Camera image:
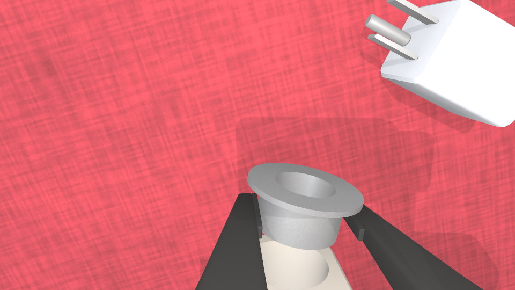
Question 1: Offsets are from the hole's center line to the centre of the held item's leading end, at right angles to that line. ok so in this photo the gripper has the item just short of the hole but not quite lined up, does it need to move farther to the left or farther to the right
farther to the left
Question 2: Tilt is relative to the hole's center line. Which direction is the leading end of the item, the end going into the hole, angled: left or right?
left
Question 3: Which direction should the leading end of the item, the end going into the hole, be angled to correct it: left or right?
right
